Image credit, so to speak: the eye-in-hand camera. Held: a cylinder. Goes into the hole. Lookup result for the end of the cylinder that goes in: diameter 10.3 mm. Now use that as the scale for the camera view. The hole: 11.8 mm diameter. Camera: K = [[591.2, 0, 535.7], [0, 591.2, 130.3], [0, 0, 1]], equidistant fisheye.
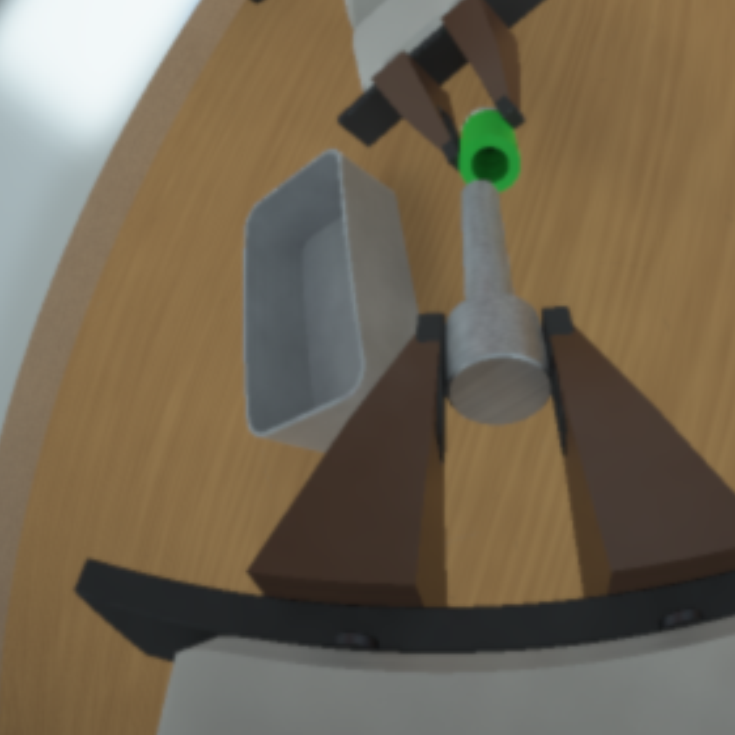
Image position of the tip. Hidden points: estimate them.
(479, 196)
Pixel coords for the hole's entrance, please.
(489, 165)
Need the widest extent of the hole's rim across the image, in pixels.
39 px
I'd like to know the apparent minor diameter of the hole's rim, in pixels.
37 px
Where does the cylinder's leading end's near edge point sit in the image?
(479, 180)
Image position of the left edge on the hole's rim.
(470, 165)
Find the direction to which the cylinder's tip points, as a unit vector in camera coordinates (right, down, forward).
[-0.13, -0.36, 0.92]
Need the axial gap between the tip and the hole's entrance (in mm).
18.7 mm
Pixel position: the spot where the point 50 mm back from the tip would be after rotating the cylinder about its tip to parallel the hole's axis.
(482, 290)
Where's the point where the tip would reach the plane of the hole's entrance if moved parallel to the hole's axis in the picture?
(479, 174)
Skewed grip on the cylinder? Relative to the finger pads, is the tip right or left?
left
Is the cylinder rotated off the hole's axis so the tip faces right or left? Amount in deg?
left, 2°
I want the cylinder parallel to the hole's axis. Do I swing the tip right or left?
right
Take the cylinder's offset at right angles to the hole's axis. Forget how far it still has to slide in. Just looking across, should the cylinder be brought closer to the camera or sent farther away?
closer
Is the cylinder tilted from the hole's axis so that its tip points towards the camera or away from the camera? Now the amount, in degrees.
towards, 6°
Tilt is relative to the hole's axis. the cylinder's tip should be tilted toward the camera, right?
no
